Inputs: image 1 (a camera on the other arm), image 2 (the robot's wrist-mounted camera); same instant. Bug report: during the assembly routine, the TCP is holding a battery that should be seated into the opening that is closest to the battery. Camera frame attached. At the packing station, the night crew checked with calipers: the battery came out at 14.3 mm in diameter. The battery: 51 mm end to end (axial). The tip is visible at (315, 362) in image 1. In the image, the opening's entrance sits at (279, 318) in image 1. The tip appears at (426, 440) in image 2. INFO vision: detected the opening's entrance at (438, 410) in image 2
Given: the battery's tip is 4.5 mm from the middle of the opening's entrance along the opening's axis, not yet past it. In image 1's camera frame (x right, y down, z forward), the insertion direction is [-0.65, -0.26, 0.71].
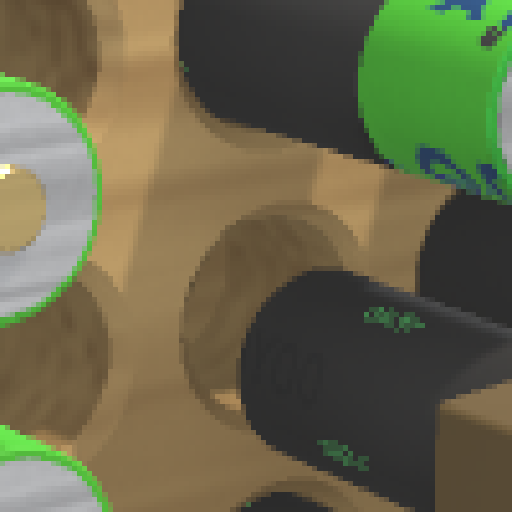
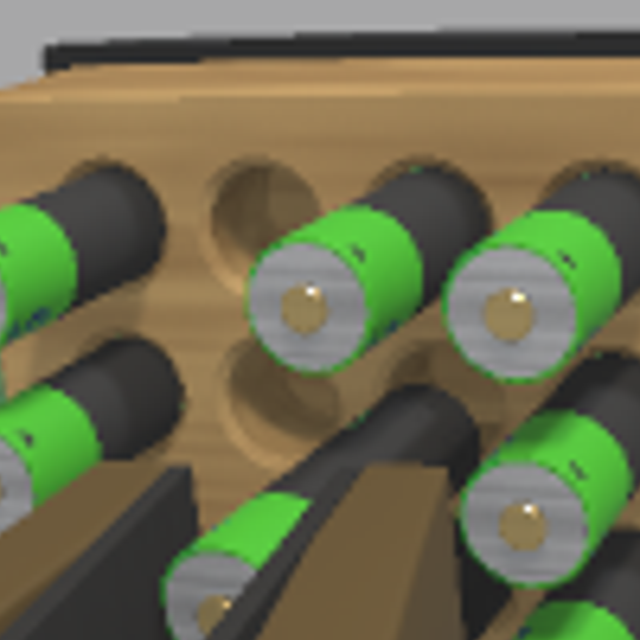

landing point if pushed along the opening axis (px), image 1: (279, 348)
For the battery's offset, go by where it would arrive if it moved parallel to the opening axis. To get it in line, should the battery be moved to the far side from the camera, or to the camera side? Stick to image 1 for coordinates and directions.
To the camera side, 1 mm.
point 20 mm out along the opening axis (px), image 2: (374, 468)
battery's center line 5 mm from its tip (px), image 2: (409, 455)
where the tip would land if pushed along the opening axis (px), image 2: (439, 428)
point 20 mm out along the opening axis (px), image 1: (449, 380)
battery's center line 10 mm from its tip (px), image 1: (396, 394)
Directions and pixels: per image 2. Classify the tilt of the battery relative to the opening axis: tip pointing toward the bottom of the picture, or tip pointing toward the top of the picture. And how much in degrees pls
0°
